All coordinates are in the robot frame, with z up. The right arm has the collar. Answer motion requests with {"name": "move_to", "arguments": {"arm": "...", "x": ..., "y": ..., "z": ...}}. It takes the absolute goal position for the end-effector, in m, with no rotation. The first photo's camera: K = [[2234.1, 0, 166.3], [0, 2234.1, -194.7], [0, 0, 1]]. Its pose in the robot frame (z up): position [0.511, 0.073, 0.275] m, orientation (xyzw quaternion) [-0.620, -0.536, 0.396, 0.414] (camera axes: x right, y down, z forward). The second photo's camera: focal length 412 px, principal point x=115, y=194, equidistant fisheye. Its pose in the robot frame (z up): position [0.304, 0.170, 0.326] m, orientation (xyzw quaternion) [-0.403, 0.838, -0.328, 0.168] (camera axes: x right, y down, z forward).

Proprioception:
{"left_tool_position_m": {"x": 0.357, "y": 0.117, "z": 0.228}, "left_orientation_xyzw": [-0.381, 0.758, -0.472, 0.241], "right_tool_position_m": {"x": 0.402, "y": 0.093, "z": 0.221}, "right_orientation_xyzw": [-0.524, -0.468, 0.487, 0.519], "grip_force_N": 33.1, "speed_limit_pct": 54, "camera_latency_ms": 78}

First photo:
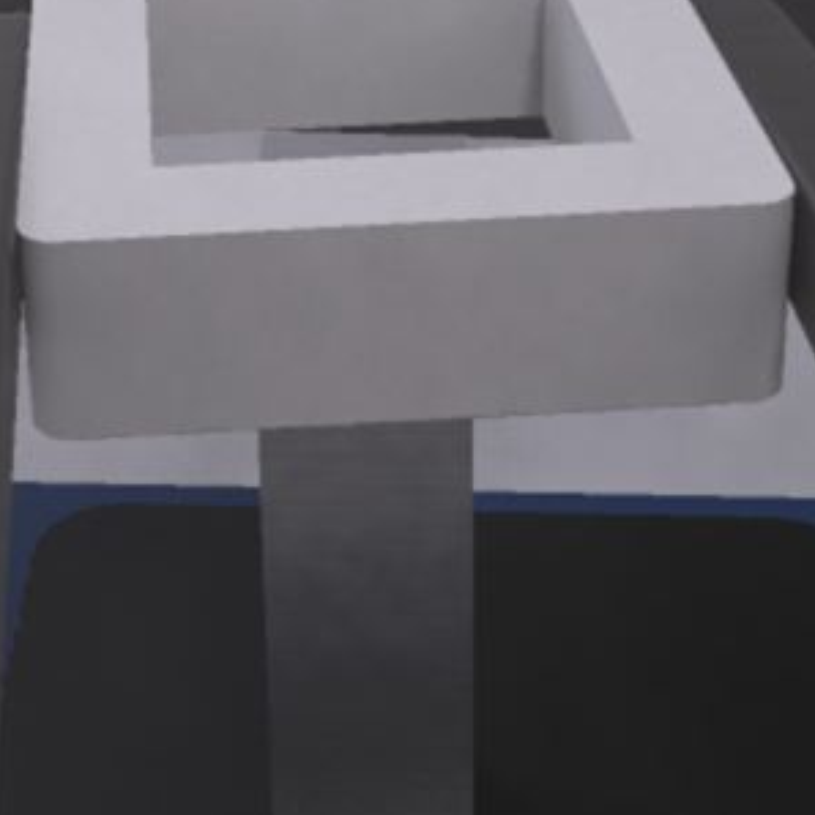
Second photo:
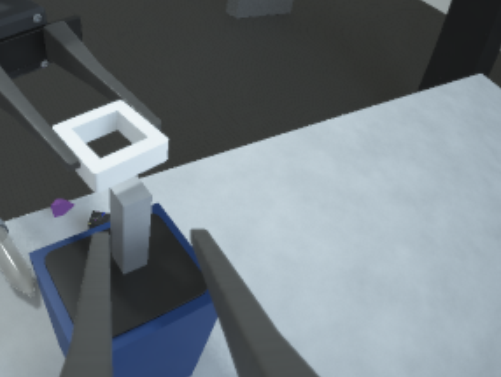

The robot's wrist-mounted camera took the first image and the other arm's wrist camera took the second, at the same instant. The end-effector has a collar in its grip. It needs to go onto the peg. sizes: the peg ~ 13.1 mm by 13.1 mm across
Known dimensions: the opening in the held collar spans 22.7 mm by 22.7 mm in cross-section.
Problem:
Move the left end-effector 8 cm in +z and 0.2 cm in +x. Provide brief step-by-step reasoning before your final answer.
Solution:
Now at {"x": 0.357, "y": 0.117, "z": 0.228}
Move by {"x": 0.002, "y": 0.000, "z": 0.080}
x: 0.357 + 0.002 = 0.359
y: 0.117 + 0.000 = 0.117
z: 0.228 + 0.080 = 0.308
Answer: {"name": "move_to", "arguments": {"arm": "left", "x": 0.359, "y": 0.117, "z": 0.308}}
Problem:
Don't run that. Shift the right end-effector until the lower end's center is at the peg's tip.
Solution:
{"name": "move_to", "arguments": {"arm": "right", "x": 0.385, "y": 0.096, "z": 0.214}}
